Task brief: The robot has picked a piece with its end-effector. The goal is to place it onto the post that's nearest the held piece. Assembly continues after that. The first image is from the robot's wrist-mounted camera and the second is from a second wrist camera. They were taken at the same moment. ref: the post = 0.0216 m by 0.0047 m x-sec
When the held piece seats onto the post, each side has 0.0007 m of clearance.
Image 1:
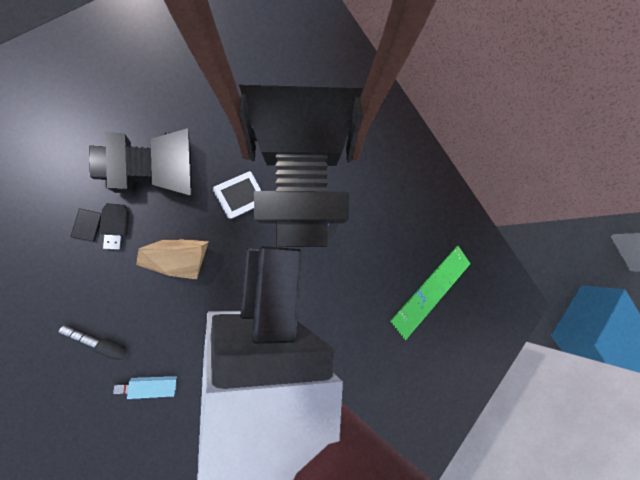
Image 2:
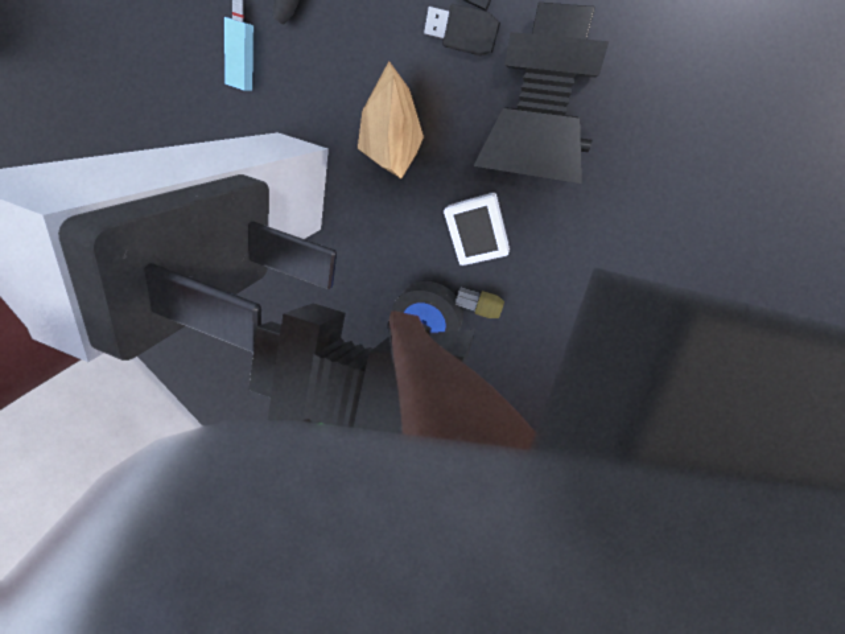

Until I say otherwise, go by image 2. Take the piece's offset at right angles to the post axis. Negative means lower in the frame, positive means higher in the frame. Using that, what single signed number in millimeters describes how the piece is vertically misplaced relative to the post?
-8.5 mm
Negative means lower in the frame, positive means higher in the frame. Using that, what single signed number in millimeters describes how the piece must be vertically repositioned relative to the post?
+8.5 mm
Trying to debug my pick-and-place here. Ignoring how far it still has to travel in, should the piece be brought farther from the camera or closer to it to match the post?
Closer
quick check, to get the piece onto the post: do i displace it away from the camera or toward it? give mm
toward the camera, 6.0 mm
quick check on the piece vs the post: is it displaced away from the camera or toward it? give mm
away from the camera, 6.0 mm
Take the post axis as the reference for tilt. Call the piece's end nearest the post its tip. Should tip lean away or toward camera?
toward
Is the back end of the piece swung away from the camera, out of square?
No
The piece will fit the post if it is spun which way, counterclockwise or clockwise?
counterclockwise
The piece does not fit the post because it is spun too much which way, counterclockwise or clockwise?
clockwise
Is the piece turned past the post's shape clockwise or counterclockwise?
clockwise
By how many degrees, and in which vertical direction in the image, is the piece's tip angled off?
3° down
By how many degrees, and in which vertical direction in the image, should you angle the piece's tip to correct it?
3° up
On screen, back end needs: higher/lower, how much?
Lower, 3°
